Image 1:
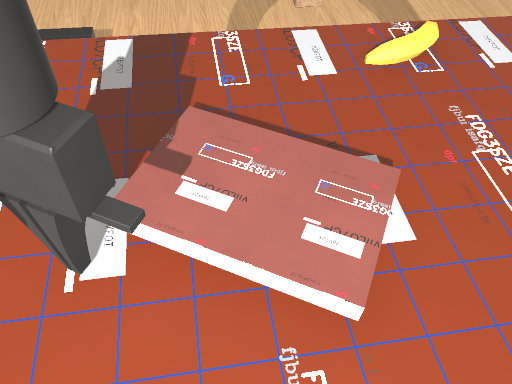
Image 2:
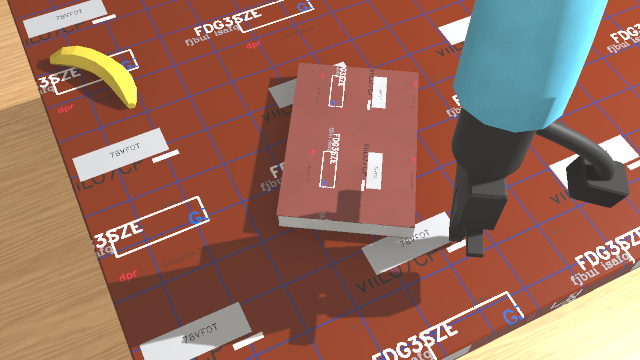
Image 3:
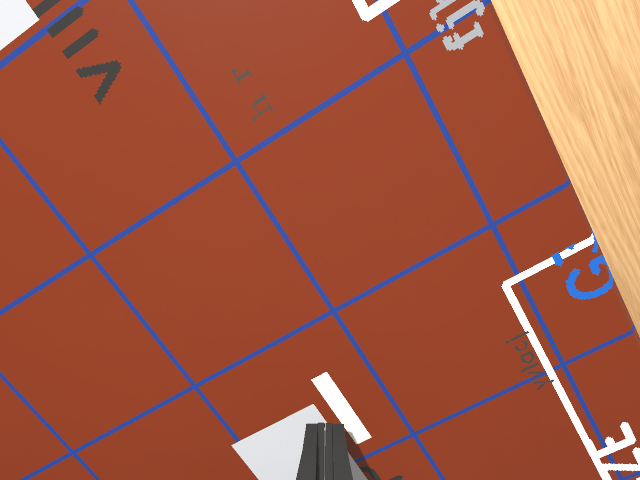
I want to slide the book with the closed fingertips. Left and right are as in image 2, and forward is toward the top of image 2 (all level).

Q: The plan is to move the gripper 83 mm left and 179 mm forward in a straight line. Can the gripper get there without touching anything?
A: No.
